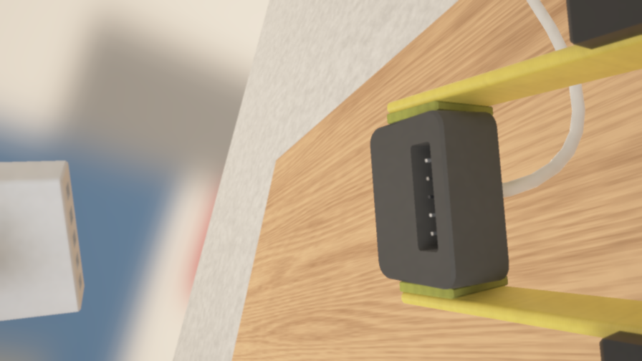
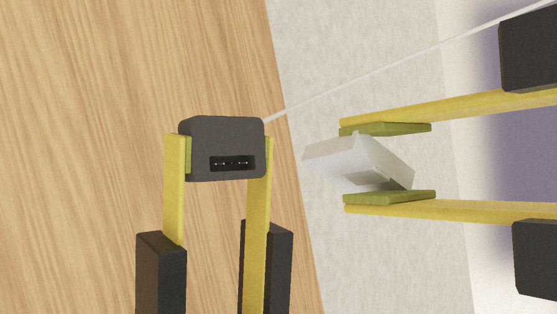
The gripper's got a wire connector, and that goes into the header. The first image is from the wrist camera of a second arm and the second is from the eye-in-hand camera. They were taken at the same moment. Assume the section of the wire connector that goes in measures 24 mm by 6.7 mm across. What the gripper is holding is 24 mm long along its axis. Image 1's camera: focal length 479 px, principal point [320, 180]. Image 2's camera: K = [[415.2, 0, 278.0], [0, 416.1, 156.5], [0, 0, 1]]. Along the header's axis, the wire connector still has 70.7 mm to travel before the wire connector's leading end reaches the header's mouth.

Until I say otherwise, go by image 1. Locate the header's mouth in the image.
[423, 197]

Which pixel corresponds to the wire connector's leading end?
[74, 238]

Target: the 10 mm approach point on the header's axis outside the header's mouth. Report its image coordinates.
[386, 199]

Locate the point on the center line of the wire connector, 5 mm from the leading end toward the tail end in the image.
[37, 241]

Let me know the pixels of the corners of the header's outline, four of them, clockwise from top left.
[410, 145], [429, 141], [438, 252], [418, 250]

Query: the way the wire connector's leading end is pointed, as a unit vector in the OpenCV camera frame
[0.94, -0.04, 0.33]

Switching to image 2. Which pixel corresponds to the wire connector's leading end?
[329, 171]

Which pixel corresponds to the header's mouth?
[233, 163]

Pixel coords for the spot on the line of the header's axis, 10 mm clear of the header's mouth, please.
[243, 162]

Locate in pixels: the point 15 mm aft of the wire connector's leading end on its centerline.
[362, 165]

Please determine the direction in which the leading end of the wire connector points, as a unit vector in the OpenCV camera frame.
[-0.57, 0.15, 0.81]

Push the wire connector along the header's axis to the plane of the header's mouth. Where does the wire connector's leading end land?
[228, 175]

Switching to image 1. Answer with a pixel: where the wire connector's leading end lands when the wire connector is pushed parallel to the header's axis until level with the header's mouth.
[440, 209]

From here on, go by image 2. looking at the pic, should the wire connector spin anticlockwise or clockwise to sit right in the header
anticlockwise

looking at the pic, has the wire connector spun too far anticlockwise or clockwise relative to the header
clockwise

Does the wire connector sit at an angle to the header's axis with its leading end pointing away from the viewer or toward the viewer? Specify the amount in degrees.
toward, 0.3°

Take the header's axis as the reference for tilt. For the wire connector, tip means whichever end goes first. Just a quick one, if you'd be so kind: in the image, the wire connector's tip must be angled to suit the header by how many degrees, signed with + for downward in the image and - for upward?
-5.7°

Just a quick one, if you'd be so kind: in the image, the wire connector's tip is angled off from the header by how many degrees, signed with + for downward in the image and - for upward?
+5.7°

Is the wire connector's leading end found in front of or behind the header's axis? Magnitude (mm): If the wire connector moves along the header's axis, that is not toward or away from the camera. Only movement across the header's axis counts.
in front, 3.1 mm

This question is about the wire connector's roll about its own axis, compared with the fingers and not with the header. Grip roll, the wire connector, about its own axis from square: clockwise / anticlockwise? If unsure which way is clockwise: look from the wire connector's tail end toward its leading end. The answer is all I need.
clockwise

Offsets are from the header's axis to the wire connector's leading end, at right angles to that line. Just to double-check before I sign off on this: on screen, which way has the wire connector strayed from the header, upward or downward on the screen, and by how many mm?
Downward, 5.6 mm

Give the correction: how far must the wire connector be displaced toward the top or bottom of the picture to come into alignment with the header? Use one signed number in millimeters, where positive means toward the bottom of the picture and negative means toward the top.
-5.6 mm

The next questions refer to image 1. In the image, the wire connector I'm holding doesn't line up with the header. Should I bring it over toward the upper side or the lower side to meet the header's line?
upper
